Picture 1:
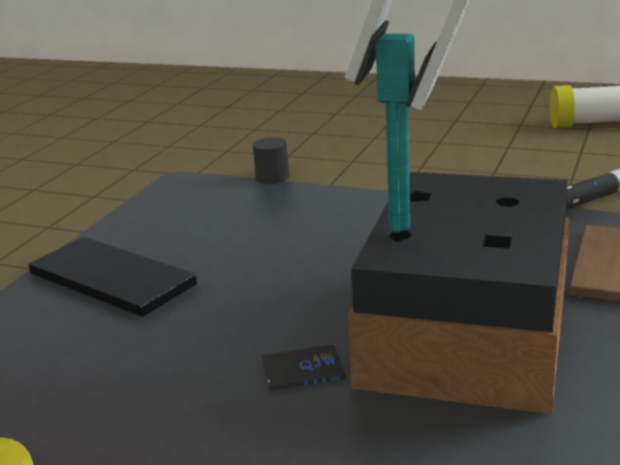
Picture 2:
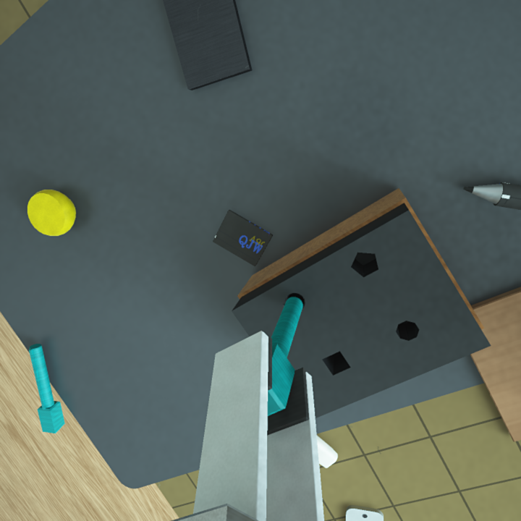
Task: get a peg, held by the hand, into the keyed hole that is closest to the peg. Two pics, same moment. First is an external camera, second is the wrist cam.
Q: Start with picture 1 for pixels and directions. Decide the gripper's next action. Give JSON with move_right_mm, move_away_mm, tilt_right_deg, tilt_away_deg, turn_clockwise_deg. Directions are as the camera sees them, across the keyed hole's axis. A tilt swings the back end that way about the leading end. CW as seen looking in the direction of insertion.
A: {"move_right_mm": 0.0, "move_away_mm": -0.1, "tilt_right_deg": 0, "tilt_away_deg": 0, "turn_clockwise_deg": 0}
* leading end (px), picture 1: (399, 226)
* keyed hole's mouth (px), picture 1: (399, 234)
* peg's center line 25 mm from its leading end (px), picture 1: (398, 169)
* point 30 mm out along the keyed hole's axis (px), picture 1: (398, 166)
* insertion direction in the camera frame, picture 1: [0.06, 0.90, 0.43]
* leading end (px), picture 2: (294, 304)
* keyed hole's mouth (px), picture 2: (295, 302)
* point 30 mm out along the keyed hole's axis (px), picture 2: (285, 329)
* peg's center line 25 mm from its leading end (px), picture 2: (286, 327)
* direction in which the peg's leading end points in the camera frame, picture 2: [0.22, -0.30, 0.93]
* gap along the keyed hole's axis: 3.6 mm
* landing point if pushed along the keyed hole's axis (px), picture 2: (295, 301)
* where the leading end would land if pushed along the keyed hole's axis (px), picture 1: (399, 234)
